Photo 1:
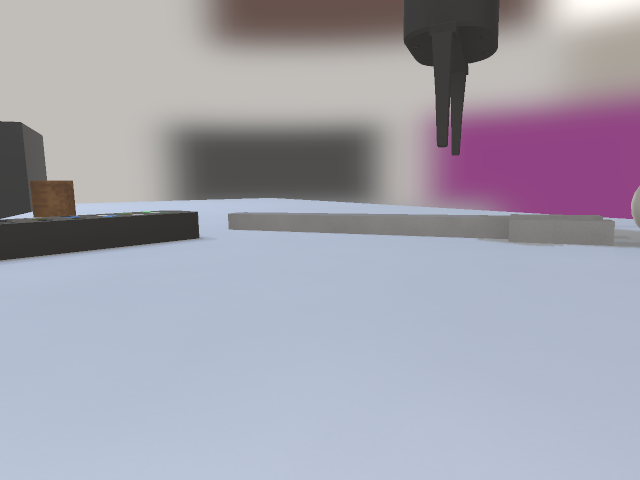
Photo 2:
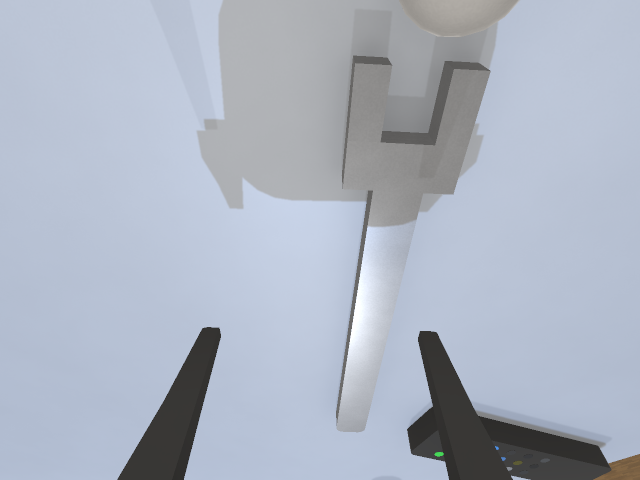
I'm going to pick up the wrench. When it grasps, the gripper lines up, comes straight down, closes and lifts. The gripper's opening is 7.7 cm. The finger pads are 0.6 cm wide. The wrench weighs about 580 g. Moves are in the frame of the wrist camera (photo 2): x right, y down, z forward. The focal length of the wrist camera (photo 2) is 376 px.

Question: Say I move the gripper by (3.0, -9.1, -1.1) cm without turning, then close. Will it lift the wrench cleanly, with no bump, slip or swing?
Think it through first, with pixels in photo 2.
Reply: Open fingertips: (294, 85) and (510, 88)
Their height above the table: 0.9 cm
Way in: clear.
The fingers overlap it by 0.4 cm from their tips.
Width at the pads: 4.5 cm
Once gripped, the pads press on it head-on.
Weight: about 580 g
Center of mass: (374, 294), 10.7 cm horizontally from the middle of where it's gripped
That's more twist than the pads can resist.
Answer: No.

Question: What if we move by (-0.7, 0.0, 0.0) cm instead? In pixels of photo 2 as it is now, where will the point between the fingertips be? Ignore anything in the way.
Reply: (300, 332)

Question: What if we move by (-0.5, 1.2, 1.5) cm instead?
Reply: (306, 353)

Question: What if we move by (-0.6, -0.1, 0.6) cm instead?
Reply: (304, 327)

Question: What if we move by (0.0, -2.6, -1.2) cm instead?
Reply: (319, 267)

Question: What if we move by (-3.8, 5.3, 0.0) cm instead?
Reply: (221, 469)

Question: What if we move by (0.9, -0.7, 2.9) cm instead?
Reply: (338, 302)

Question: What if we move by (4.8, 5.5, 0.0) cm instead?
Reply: (442, 474)
